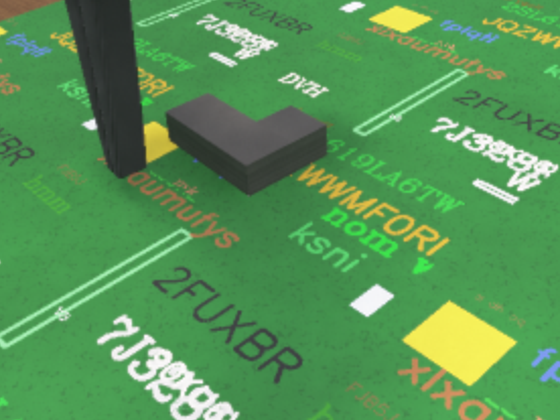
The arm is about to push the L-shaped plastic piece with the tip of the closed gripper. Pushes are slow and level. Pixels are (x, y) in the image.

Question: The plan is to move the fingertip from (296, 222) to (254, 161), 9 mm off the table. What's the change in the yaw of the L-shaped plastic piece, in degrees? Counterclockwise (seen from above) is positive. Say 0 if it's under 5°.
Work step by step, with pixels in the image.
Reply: In the image, it goes mostly up.
The center of mass is at (243, 140).
The push's line passes through the center of mass.
Pushing up, through the center of mass, slides it with almost no turn.
Answer: 0
